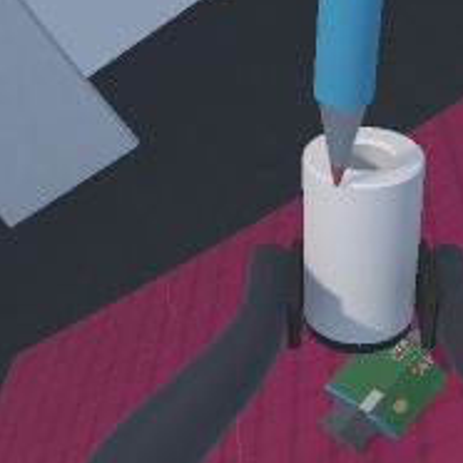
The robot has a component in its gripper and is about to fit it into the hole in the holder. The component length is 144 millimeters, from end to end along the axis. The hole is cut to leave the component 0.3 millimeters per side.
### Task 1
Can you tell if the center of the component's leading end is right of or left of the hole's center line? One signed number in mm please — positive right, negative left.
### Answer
-4.2
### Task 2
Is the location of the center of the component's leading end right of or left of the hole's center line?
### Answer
left
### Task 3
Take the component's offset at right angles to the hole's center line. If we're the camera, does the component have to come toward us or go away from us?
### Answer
away from us
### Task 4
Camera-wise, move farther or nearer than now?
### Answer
Farther
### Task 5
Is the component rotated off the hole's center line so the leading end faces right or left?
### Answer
left
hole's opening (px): (364, 154)
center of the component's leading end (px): (336, 185)
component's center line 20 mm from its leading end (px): (345, 66)
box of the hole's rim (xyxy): [335, 140, 392, 168]
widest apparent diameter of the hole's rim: 57 px
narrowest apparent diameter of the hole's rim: 28 px
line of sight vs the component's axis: 57°
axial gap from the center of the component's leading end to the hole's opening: 0.2 mm
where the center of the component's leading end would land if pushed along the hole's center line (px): (336, 186)
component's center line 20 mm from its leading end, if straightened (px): (339, 63)
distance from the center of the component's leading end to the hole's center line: 11.0 mm
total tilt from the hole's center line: 3°
